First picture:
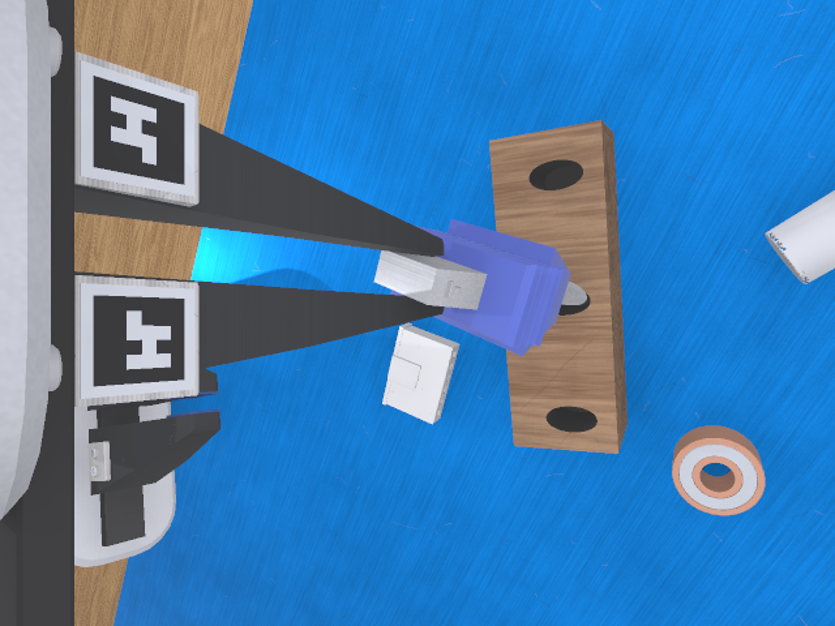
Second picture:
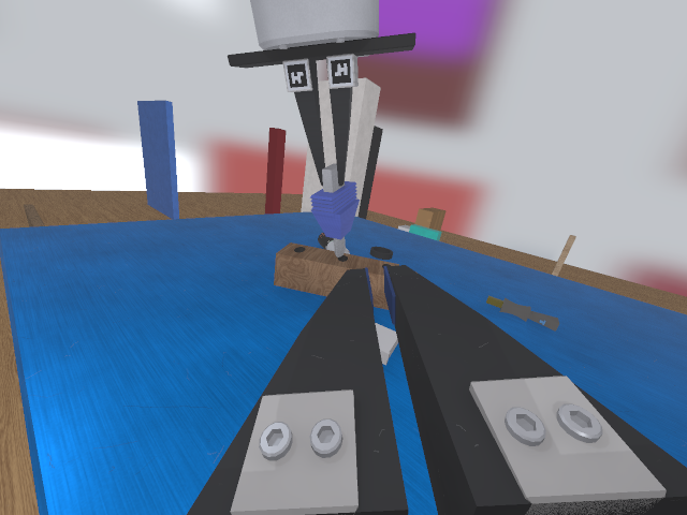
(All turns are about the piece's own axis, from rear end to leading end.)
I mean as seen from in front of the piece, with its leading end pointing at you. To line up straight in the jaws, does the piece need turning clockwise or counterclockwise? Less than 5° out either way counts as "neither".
clockwise
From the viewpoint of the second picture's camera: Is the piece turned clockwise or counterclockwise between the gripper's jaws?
clockwise
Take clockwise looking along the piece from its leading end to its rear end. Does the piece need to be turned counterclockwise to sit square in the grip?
no
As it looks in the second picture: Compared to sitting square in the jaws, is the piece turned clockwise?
yes
